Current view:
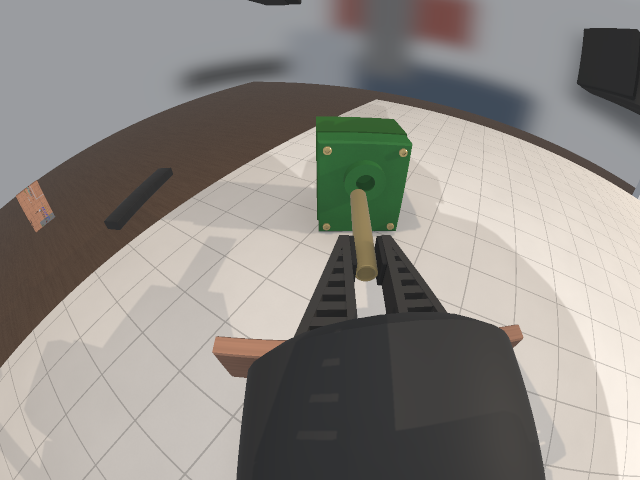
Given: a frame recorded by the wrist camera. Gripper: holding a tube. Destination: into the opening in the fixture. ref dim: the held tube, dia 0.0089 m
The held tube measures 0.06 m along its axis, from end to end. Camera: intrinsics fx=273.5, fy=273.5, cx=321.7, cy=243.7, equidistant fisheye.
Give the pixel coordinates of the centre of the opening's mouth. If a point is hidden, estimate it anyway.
(365, 183)
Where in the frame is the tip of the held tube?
(358, 196)
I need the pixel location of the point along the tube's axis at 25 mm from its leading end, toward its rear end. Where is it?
(361, 221)
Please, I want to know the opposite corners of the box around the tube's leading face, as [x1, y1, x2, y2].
[350, 189, 366, 203]
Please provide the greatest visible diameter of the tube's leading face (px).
16
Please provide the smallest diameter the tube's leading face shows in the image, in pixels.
14
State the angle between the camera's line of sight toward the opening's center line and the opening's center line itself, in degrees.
31
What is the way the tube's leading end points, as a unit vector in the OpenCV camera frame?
[0.05, -0.63, 0.77]
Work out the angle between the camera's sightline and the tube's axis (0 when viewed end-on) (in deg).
29
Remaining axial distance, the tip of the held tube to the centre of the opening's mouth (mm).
11.2 mm
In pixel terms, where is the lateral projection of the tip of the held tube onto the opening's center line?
(368, 193)
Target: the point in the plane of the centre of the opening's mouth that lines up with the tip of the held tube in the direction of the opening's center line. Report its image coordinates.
(355, 186)
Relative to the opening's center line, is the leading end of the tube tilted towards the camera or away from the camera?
Away
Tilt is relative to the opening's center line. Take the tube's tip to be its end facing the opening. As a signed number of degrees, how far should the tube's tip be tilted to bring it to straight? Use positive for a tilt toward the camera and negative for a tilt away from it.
+4°
